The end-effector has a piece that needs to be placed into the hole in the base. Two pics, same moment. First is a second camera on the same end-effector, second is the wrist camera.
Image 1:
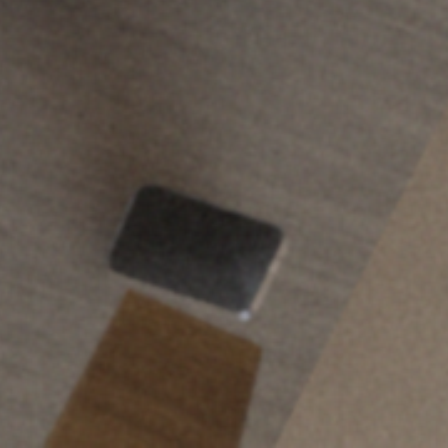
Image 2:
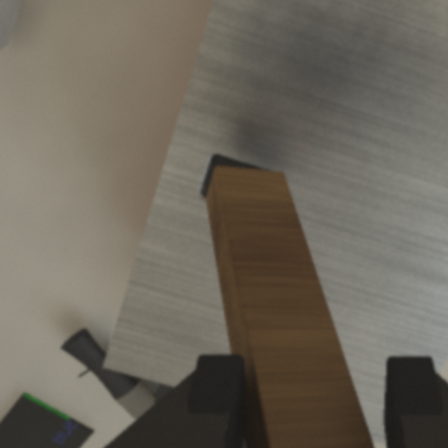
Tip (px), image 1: (180,358)
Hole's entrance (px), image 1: (195,252)
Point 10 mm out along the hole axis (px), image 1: (206,321)
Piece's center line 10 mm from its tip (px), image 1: (158,412)
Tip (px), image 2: (245,186)
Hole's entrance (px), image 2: (241,186)
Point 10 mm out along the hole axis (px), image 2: (234,214)
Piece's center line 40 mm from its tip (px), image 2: (297,398)
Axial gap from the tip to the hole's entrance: 8.5 mm
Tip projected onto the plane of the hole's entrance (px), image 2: (250,164)
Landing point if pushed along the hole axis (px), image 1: (172,297)
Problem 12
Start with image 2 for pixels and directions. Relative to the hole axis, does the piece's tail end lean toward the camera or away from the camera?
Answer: Away
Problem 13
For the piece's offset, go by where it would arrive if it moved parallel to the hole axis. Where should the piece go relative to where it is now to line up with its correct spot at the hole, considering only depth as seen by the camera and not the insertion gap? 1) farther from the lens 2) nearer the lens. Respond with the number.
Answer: 1
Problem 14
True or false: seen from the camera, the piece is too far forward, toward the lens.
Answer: True
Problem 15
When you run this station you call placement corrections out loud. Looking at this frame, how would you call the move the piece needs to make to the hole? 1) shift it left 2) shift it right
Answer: 1
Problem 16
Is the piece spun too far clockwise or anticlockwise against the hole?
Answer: anticlockwise
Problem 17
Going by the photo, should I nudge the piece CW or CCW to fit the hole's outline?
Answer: Nudge it 3° CW.
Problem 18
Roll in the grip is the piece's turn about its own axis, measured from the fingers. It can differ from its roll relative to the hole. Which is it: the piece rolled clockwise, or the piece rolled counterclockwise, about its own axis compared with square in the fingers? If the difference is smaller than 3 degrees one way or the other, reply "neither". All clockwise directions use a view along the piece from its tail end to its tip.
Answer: Clockwise
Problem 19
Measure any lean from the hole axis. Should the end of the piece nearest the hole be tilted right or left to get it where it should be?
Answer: right
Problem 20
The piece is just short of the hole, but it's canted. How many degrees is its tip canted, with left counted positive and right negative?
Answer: +17°
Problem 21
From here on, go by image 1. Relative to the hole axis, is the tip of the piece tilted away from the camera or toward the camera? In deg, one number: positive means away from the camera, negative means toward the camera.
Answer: 15
